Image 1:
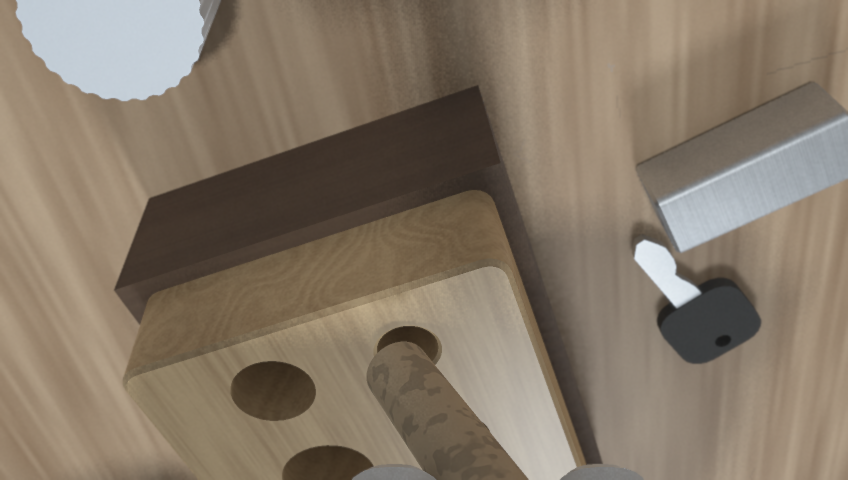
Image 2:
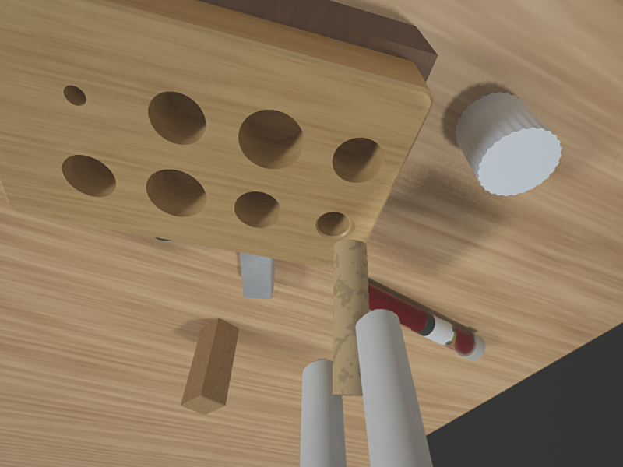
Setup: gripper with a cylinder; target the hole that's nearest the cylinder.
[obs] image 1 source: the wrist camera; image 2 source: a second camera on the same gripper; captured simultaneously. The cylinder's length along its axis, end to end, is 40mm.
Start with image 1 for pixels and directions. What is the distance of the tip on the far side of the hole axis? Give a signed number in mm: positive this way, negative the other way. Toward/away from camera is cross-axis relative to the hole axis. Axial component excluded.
-4.3
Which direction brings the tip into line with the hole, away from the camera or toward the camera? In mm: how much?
Away, 4.3 mm
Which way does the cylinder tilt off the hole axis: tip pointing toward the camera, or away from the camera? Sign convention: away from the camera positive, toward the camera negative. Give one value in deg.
11
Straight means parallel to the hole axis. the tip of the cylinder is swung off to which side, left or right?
left
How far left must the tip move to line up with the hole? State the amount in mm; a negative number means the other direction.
-1.8
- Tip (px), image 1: (397, 370)
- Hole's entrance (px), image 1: (407, 351)
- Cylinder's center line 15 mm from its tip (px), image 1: (438, 427)
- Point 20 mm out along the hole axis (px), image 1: (415, 450)
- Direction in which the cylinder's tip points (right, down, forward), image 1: [-0.40, -0.37, 0.84]
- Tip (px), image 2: (350, 246)
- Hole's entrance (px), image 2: (333, 225)
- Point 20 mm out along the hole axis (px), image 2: (335, 274)
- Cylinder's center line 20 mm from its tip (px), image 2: (351, 314)
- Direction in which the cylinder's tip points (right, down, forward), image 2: [0.03, -0.90, 0.42]
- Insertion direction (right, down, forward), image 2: [0.00, -0.67, 0.74]
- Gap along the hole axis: 8.5 mm
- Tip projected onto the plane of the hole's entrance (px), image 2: (348, 227)
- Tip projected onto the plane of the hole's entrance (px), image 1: (394, 332)
